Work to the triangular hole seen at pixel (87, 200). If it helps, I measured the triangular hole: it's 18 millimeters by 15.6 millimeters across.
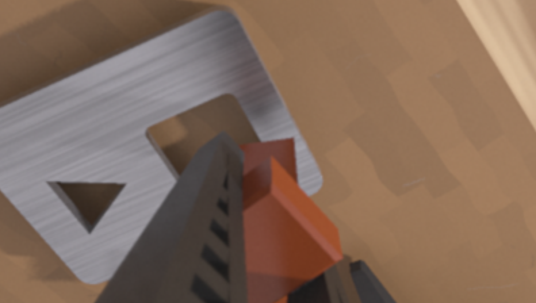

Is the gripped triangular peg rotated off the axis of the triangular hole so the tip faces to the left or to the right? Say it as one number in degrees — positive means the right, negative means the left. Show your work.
Tip at (263, 159)
30 mm back along its center line: (262, 240)
If it were straight, that would be at (273, 254)
The difference has a component of 12.6 px to the left
At about 5.64 px/mm, that's 12.6 / 5.64 = 2.2 mm
Its rear end leans asin(2.2 / 30) = 4° that way, so its tip points to the right
=> +4
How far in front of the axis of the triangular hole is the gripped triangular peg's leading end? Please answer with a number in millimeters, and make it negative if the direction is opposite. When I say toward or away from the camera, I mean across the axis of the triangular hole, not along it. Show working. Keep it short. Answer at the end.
Tip at (263, 159), triangular hole at (87, 200)
Gap along the axis ≈ 10.2 mm
Pushed straight in, it lands at (260, 133)
Its miss has a component of 79.4 px toward the viewer
Scale that way ≈ 3.58 px/mm
Offset = 79.4 / 3.58 = 22.2 mm
=> +22.2
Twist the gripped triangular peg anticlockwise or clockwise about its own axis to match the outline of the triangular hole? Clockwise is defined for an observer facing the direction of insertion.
Clockwise
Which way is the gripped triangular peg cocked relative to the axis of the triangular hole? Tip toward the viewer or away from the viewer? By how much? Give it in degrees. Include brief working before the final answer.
Tip at (263, 159)
30 mm back along its center line: (262, 240)
If it were straight, that would be at (273, 254)
The difference has a component of 13.0 px toward the viewer
At about 4.41 px/mm, that's 13.0 / 4.41 = 2.9 mm
Its rear end leans asin(2.9 / 30) = 6° that way, so its tip points away from the viewer
=> Away, 6°
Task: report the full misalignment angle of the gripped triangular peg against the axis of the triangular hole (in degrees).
7°
